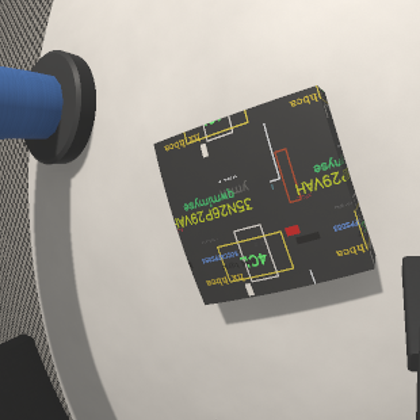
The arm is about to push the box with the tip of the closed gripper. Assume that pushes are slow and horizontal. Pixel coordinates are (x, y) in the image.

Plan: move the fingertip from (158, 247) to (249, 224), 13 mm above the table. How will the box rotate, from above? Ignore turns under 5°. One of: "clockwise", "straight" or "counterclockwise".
counterclockwise

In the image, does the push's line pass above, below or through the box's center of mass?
Below it

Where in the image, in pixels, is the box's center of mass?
(259, 202)

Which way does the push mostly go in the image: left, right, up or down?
right
